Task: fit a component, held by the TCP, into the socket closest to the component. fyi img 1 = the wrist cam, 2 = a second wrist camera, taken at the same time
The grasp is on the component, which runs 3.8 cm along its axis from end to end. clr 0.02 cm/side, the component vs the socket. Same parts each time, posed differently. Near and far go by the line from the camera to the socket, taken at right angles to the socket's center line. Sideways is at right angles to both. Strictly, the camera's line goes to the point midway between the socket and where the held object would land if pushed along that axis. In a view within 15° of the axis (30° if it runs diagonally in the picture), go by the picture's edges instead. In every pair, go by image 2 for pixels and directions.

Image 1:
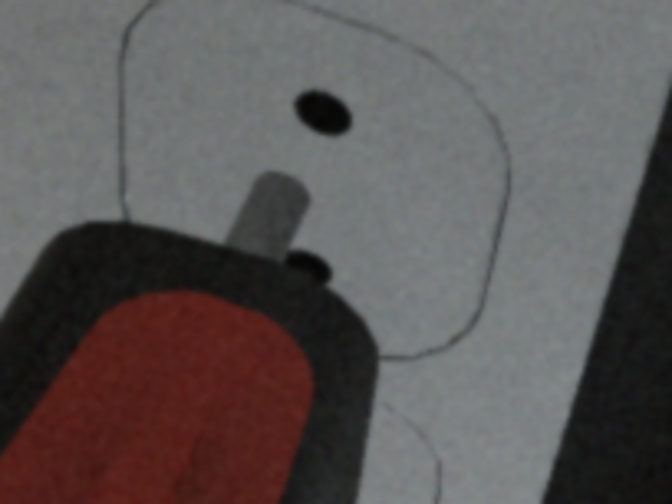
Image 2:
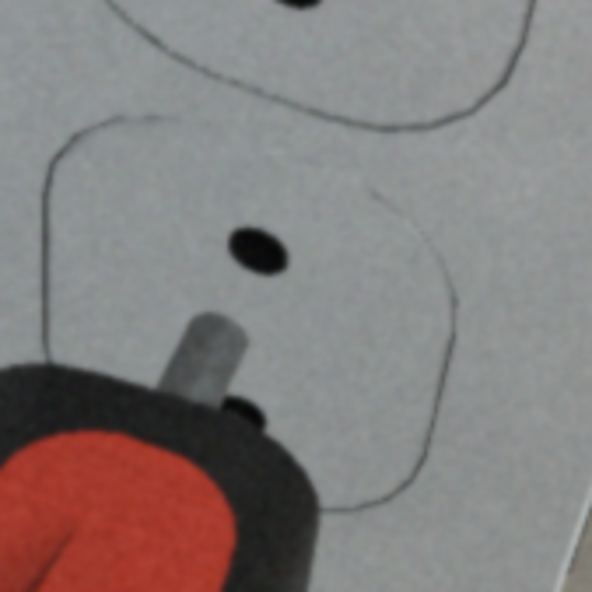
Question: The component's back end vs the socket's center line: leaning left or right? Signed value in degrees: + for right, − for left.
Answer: 0
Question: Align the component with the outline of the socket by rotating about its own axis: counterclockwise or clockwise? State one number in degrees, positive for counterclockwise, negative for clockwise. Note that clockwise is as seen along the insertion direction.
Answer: 0
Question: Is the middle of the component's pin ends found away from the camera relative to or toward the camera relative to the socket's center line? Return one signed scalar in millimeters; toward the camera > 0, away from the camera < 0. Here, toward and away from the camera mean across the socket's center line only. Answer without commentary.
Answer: +0.1
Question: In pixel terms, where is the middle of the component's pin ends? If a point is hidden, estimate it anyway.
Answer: (211,417)
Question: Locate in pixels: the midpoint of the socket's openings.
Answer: (248,337)
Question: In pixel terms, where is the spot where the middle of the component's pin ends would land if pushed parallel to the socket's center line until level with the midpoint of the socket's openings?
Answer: (249,337)

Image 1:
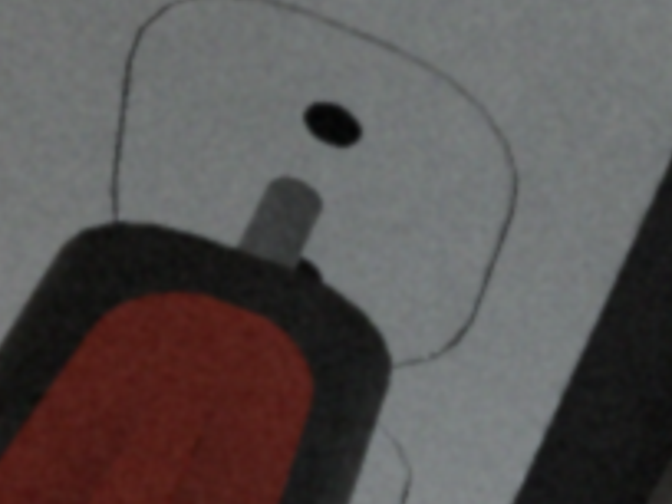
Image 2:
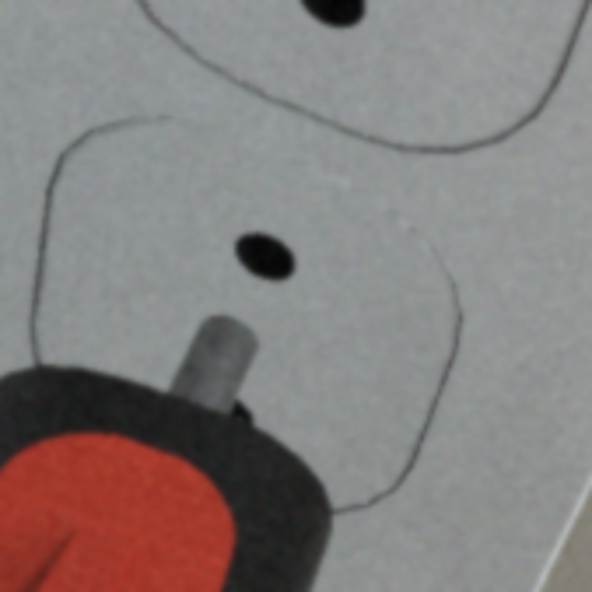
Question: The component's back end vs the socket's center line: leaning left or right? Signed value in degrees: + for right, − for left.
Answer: 0
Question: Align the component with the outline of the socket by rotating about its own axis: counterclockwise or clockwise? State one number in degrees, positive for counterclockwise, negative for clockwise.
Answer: 0
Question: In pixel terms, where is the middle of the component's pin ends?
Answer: (211,415)
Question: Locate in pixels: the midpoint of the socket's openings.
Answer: (244,339)
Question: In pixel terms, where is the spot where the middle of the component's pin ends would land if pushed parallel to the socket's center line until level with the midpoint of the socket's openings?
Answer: (246,339)

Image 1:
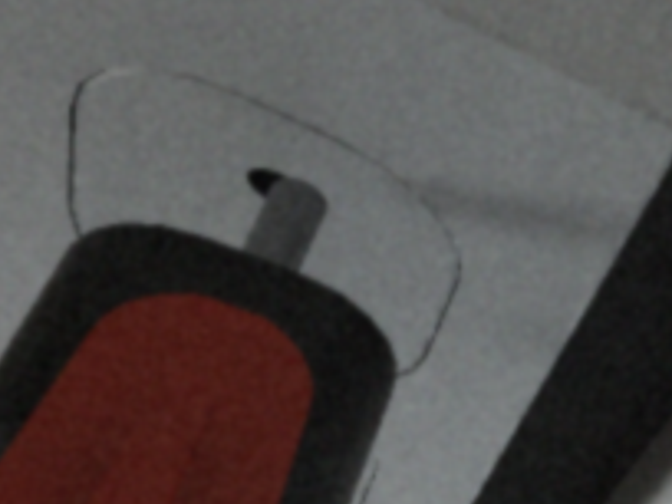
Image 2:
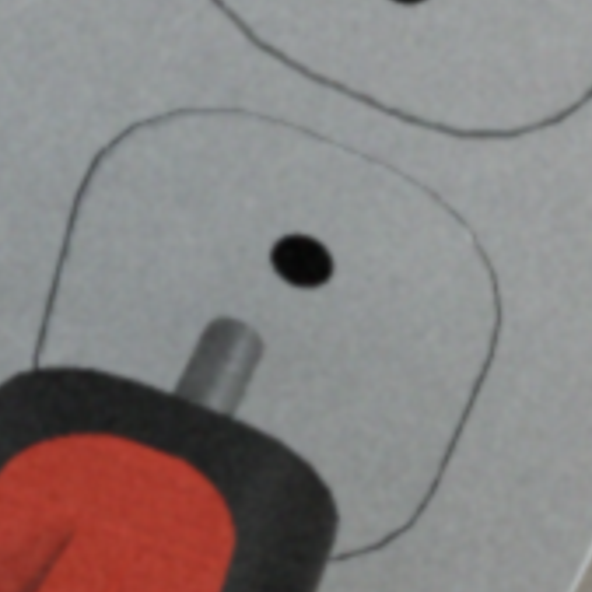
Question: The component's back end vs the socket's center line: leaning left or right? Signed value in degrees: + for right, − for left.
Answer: -3
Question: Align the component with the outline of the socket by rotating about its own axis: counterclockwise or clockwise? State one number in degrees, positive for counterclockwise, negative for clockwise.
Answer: 0
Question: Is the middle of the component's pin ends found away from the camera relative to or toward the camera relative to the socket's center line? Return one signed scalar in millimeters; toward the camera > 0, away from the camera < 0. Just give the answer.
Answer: -4.5
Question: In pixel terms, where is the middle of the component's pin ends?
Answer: (211,416)
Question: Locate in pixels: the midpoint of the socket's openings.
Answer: (268,357)
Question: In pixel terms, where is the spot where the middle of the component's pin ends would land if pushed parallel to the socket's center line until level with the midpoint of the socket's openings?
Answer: (221,388)

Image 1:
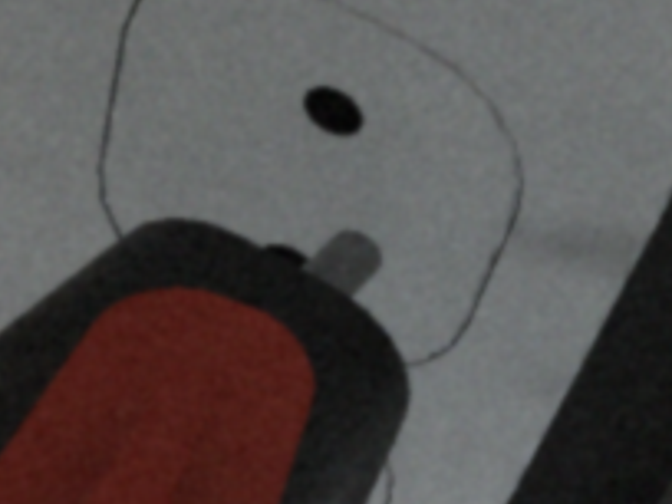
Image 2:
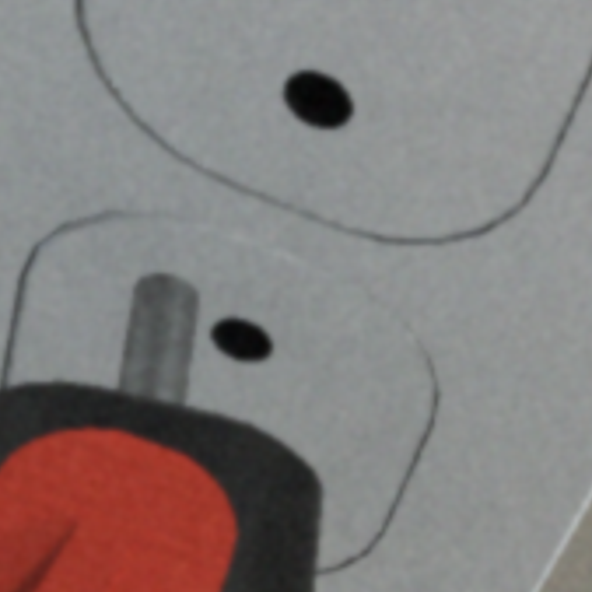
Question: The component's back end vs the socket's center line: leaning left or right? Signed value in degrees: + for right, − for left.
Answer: +9
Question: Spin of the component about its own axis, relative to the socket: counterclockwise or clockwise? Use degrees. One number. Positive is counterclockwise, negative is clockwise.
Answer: 0
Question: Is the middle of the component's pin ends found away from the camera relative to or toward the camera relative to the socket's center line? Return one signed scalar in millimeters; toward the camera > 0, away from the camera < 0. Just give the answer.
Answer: +8.9
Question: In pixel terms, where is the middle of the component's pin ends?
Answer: (148,362)
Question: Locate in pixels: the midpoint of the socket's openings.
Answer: (217,416)
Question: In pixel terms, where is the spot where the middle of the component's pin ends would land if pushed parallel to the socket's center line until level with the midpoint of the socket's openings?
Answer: (166,316)
